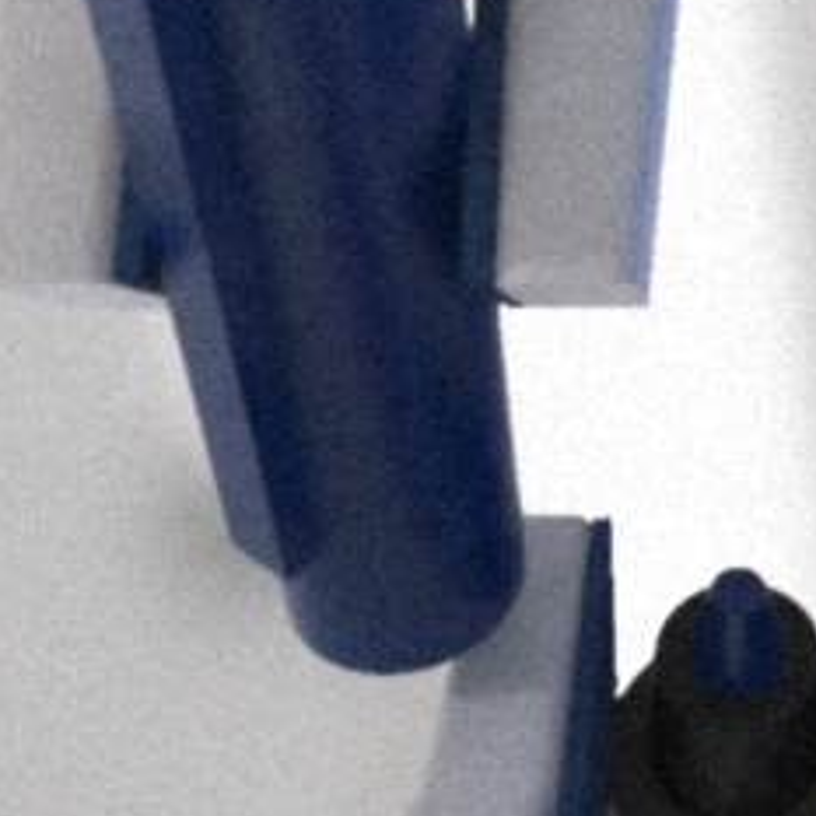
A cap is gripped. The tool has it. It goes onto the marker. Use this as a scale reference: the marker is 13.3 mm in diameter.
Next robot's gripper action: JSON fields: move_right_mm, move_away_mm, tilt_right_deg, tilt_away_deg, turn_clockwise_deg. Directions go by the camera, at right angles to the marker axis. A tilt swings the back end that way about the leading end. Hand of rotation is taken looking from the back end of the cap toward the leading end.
{"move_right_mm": 21.7, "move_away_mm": -5.0, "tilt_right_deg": 0, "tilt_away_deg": 0, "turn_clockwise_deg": 0}
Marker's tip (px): [738, 589]
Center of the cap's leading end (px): [408, 571]
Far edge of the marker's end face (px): [733, 565]
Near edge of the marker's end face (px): [743, 615]
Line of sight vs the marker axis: 35.9°
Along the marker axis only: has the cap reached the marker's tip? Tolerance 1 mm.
Yes
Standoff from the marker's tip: 0.0002 m
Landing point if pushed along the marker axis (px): [408, 572]
